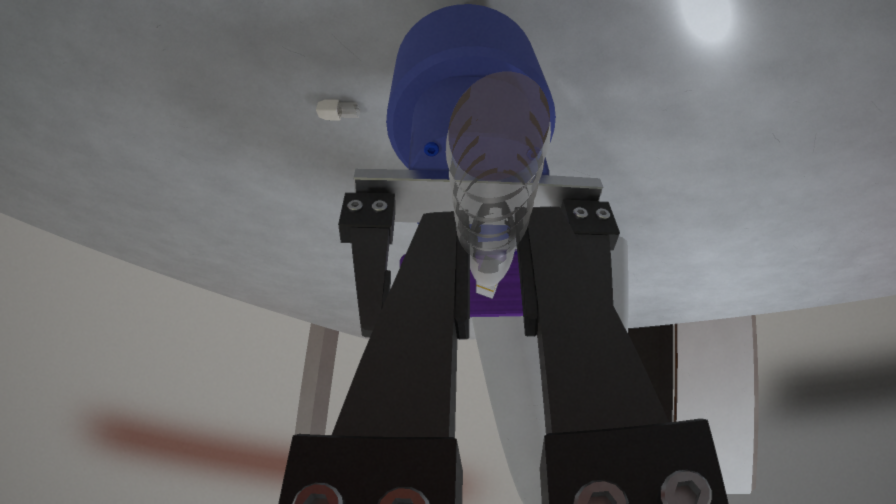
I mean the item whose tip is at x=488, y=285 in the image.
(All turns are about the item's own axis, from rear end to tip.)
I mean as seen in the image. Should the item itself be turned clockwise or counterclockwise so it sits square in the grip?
Counterclockwise
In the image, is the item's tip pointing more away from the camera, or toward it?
Away
